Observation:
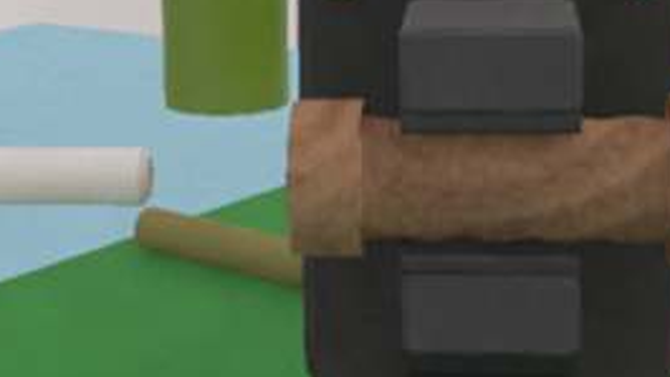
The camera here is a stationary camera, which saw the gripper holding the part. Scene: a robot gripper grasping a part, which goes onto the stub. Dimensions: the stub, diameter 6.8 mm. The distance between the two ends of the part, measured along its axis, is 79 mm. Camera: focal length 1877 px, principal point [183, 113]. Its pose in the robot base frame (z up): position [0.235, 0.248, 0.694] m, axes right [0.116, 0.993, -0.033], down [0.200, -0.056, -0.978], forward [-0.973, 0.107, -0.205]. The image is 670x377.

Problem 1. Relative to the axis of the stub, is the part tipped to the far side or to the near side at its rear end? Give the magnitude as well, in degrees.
0°

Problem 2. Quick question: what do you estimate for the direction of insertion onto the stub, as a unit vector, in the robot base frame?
[-0.27, -0.96, 0.00]

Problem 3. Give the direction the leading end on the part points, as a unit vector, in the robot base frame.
[-0.27, -0.96, 0.00]

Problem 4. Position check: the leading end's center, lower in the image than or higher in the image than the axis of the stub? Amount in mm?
0 mm

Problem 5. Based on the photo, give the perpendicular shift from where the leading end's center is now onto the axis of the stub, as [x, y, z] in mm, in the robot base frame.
[0.0, 0.0, 0.0]
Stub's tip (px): [150, 177]
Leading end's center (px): [294, 177]
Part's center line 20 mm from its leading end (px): [467, 178]
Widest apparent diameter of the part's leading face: 155 px
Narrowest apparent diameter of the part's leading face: 16 px
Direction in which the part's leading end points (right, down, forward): [-0.99, 0.00, 0.16]
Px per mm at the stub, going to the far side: 1.5
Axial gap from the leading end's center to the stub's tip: 17 mm
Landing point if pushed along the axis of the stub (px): [150, 177]
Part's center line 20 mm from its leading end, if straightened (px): [467, 178]
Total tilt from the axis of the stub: 0°
